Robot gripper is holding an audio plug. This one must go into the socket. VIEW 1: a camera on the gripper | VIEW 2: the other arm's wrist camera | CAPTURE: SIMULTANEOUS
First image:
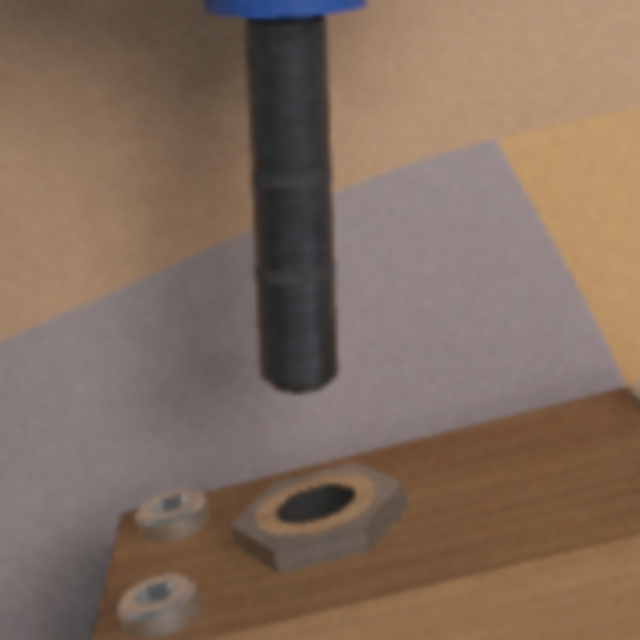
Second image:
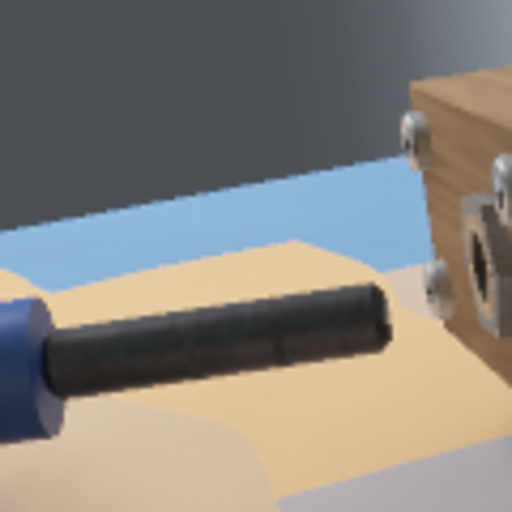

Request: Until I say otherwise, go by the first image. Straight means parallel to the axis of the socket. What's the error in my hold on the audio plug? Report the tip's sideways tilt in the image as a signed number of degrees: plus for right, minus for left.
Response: -13.4°
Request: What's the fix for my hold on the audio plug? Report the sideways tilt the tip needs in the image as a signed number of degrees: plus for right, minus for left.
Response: 13.4°
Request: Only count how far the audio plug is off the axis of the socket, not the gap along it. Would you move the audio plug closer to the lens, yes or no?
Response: Yes
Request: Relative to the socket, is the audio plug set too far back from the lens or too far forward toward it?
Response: Too far back from the lens, 3 mm.
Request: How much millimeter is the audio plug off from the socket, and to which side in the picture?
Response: 1 mm to the right
